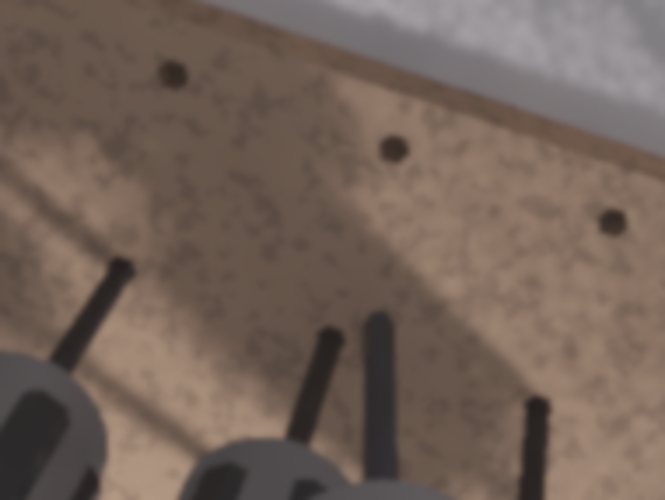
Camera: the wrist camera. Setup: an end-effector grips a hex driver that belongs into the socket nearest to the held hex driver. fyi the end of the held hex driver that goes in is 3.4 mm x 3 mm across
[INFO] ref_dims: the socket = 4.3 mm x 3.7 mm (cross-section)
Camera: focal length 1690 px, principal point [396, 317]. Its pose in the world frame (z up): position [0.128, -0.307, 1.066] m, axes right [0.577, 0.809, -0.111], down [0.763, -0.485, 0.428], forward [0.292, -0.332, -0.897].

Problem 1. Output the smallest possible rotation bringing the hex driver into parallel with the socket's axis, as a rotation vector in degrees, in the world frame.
[5, -5, 0]
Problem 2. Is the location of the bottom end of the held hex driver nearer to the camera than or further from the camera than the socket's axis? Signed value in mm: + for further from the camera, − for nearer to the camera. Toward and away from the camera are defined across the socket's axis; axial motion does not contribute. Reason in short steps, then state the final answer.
Leading end at [378, 323], socket at [394, 149]
Gap along the axis ≈ 33.0 mm
Pushed straight in, it lands at [410, 210]
Its miss has a component of 53.8 px further from the camera
Scale that way ≈ 7.44 px/mm
Offset = 53.8 / 7.44 = 7.2 mm
Answer: 7.2
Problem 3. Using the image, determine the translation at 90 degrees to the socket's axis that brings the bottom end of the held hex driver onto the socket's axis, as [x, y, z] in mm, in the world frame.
[-7.8, 3.0, 0.0]
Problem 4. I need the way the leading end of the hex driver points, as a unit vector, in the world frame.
[-0.09, -0.09, -0.99]
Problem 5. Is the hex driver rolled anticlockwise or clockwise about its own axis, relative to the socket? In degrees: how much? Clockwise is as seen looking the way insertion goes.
Can't tell exactly from this view: somewhere between 2 degrees clockwise and 30 degrees anticlockwise. A closer look or another angle would help.
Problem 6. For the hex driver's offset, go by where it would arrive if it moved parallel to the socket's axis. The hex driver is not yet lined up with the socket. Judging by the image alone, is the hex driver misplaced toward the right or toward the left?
Toward the right
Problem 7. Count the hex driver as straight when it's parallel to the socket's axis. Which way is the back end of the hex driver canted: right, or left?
It's canted right.
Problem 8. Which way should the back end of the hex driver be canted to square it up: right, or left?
It should be canted left.
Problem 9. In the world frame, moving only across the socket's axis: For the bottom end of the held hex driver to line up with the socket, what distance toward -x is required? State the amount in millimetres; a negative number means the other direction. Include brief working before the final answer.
Move to the right ≈ -4.2 mm, along [0.78, 0.63, 0.00]
Move further from the camera ≈ -7.2 mm, along [0.63, -0.78, 0.00]
x: -4.2 × 0.78 + -7.2 × 0.63 = -7.8 mm
Answer: 7.8
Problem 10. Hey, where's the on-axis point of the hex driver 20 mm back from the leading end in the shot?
[380, 414]
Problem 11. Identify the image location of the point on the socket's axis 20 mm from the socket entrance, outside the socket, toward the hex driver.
[374, 208]
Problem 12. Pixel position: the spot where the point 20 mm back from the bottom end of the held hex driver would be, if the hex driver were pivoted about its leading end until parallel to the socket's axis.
[354, 411]
